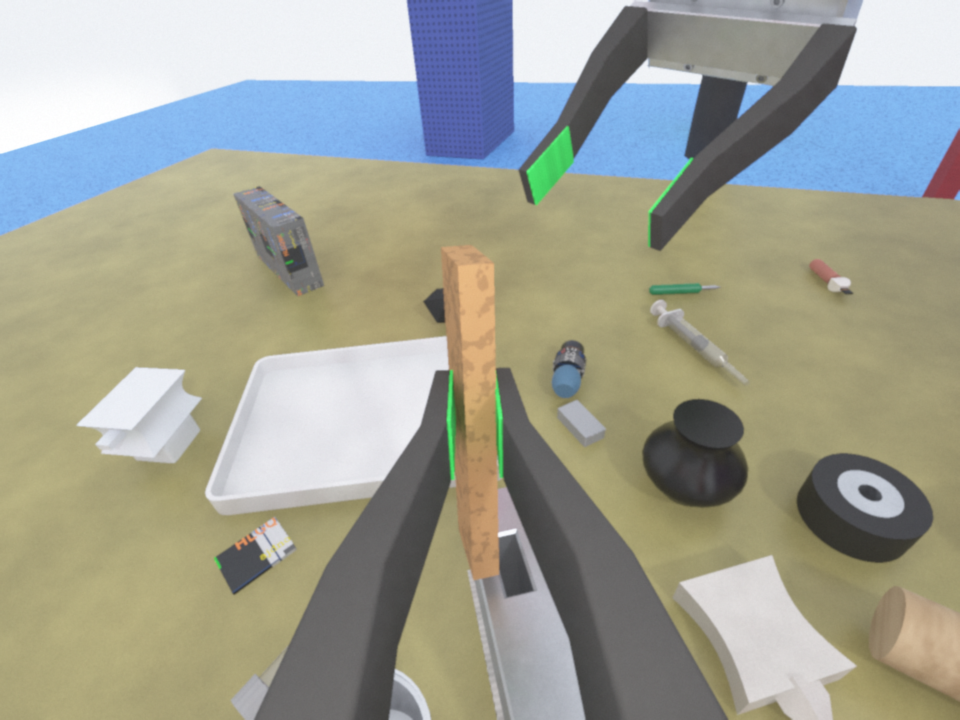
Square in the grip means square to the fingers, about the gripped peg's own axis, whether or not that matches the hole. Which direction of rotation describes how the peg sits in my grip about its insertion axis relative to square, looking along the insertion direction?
Counterclockwise
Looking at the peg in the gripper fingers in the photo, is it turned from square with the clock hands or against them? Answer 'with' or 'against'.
against
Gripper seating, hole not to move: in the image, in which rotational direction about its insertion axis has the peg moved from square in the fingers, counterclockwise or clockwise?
Counterclockwise
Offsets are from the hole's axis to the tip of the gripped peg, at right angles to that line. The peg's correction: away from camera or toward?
Toward the camera.
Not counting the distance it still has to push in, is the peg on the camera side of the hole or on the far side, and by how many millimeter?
On the far side, 2 mm.
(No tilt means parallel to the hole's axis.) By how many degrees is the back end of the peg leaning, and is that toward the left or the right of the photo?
4°, toward the right.
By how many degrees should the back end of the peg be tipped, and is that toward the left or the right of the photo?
4°, toward the left.
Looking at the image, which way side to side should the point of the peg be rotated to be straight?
Right
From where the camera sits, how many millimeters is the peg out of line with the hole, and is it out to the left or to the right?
11 mm, to the left
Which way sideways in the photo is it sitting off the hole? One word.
left
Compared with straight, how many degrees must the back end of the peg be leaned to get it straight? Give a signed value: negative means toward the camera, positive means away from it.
-6°
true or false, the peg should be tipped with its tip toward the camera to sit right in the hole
false
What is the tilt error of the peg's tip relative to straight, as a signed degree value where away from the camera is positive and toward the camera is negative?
-6°
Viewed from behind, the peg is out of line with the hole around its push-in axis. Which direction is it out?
Counterclockwise
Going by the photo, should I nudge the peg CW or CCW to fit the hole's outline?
Nudge it 3° CW.
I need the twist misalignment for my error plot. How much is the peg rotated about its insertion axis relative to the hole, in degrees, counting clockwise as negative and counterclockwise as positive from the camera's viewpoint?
3°
